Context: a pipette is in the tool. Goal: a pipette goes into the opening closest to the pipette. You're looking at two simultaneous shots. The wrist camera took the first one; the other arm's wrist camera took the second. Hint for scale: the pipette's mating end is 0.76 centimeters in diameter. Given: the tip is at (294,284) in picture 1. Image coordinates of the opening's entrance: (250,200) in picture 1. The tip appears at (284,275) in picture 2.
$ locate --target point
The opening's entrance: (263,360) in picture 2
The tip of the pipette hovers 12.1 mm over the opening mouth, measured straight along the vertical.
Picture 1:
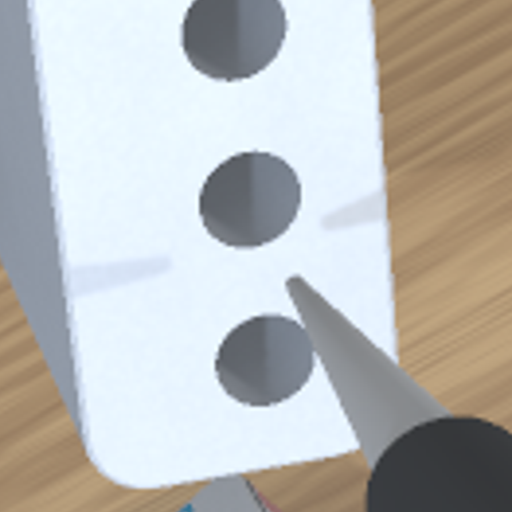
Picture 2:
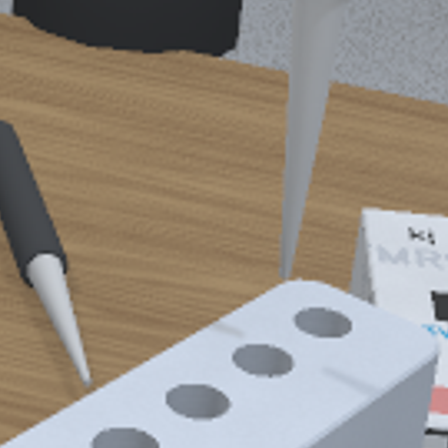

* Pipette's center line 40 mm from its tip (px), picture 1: (420,454)
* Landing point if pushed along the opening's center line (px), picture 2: (273,351)
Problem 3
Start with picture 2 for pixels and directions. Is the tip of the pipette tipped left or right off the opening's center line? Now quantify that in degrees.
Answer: Right, 1°
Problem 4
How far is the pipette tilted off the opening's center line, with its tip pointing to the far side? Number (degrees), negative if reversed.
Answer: 6
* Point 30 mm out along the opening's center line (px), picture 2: (290,167)
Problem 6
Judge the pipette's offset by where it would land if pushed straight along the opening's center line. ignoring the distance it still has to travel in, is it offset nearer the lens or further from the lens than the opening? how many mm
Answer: further from the lens, 2.9 mm
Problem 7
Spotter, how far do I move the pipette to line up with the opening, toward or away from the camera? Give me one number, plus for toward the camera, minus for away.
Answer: +2.9 mm
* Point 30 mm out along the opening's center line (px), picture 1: (348,333)
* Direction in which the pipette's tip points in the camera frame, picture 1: [0.04, -0.33, 0.94]
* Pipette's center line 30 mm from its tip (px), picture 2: (308,86)
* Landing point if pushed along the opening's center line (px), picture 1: (258,233)
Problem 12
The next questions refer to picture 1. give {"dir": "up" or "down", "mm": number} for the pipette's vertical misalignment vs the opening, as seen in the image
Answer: {"dir": "down", "mm": 3.0}
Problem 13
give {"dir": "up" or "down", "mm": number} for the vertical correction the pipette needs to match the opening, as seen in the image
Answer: {"dir": "up", "mm": 3.0}
